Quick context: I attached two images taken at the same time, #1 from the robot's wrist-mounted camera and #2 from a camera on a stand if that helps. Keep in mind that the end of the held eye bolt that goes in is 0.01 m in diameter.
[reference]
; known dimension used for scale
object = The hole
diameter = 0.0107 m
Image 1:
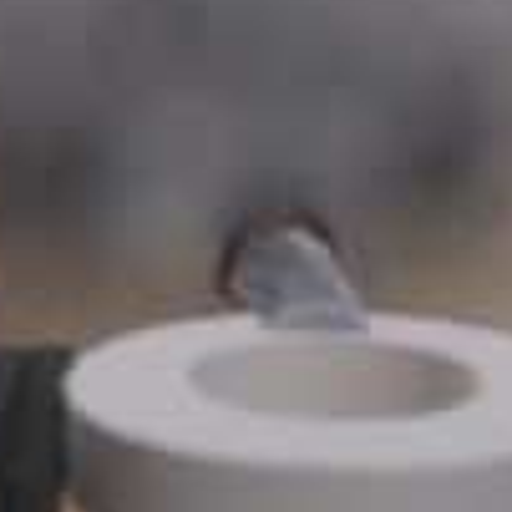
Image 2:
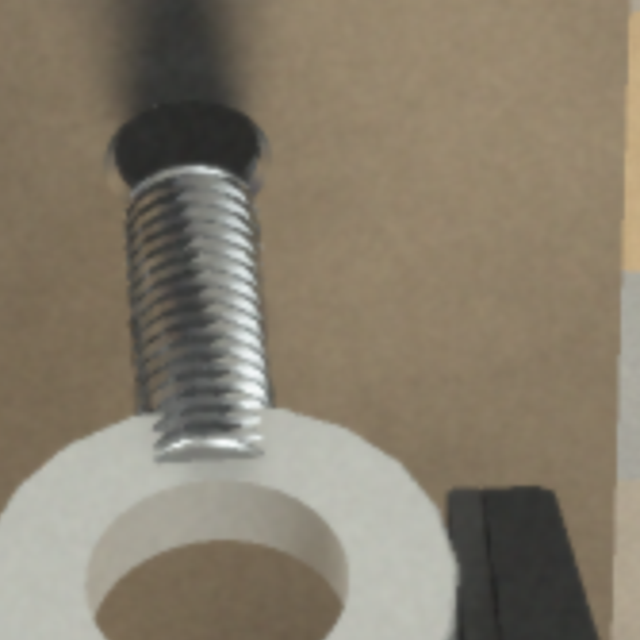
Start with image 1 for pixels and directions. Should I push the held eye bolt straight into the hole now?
Yes. It's lined up and straight, so guide it straight in.
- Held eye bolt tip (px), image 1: (286, 285)
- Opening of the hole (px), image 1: (282, 273)
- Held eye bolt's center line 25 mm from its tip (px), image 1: (314, 368)
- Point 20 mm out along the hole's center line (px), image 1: (302, 330)
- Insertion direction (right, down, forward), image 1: [0.00, -0.12, 0.99]
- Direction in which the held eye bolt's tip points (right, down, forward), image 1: [0.00, -0.12, 0.99]
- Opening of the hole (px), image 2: (188, 162)
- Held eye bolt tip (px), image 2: (190, 210)
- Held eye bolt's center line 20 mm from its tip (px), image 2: (205, 415)
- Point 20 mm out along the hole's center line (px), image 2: (202, 362)
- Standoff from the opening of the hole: 0.0050 m
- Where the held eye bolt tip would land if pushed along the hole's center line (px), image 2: (187, 162)
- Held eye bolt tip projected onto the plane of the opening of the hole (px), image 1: (281, 273)
